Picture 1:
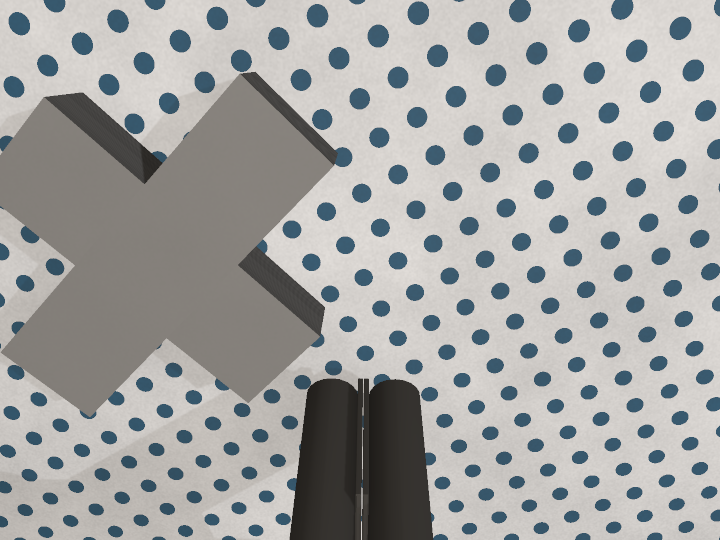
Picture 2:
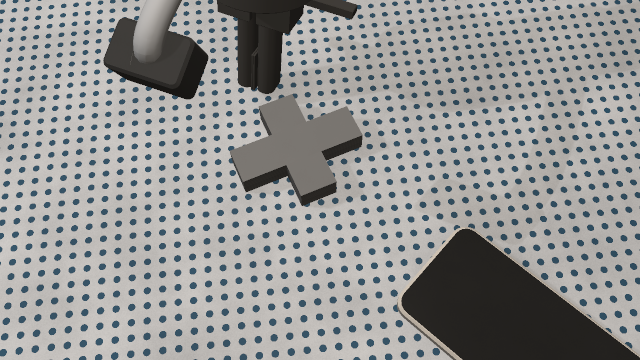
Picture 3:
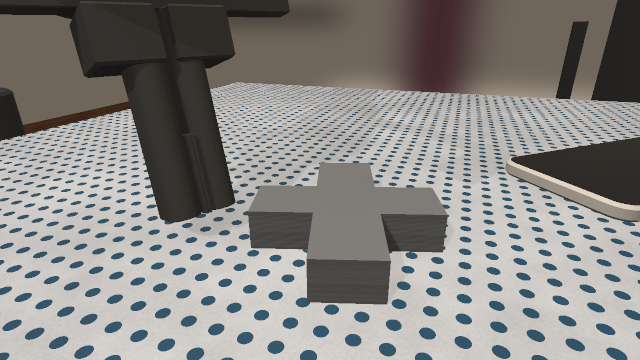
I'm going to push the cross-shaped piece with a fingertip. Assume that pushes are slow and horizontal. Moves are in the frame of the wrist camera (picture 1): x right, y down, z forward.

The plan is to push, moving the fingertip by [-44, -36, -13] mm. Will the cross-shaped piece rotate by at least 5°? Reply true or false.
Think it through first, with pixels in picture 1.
The push goes from [363, 407] to [171, 263].
In picture 1, it goes mostly left.
The center of mass is at [168, 253]. Projected to the push's height, it's at [163, 258].
The push's line passes through the center of mass.
Pushing left, through the center of mass, slides it with almost no turn.
Answer: false
